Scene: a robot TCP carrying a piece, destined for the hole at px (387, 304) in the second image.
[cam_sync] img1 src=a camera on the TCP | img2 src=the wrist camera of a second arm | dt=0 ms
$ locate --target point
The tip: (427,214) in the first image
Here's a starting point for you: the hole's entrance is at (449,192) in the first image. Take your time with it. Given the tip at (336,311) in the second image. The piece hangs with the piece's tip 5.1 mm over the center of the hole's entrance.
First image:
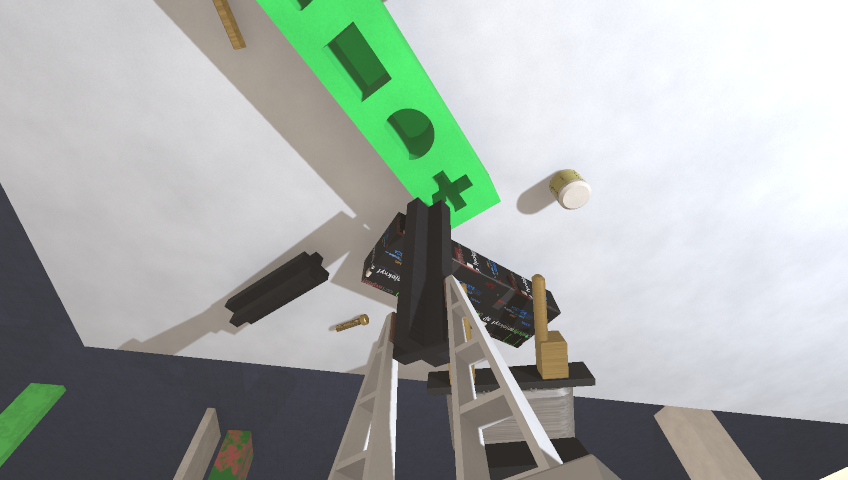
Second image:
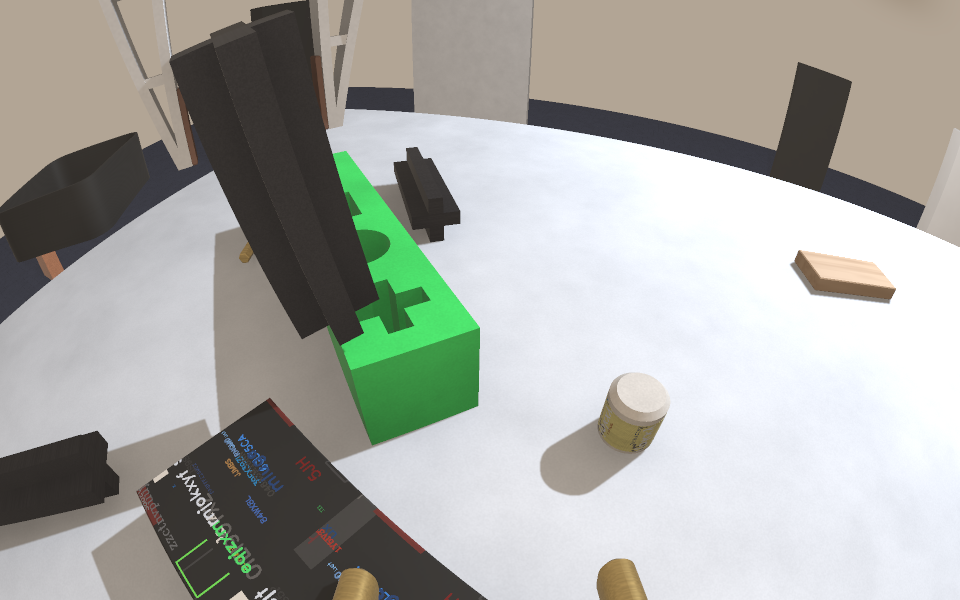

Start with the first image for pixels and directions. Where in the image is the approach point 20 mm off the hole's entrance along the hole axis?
(453,210)
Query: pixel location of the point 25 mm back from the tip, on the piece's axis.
(426,246)
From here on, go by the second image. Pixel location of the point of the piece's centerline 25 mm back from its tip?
(308,248)
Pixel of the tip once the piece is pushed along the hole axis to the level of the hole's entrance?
(339,324)
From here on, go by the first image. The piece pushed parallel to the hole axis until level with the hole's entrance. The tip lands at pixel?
(427,209)
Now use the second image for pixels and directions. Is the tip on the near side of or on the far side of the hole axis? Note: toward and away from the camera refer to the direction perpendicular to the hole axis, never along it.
near side
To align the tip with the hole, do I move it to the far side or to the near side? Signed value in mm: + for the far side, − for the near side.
5
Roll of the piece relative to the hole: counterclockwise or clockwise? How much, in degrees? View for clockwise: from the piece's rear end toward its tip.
counterclockwise, 5°
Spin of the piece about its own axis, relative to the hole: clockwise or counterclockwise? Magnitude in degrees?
counterclockwise, 5°
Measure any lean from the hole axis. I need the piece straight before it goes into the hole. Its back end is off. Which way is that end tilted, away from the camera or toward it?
Toward the camera.
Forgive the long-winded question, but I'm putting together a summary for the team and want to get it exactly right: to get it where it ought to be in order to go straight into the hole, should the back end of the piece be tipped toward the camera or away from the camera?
Away
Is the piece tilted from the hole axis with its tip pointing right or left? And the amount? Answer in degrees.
right, 8°
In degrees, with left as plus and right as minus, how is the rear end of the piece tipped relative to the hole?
+8°
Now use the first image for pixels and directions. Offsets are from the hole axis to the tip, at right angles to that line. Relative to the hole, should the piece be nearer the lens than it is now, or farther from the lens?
Nearer
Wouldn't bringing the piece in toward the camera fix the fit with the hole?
Yes
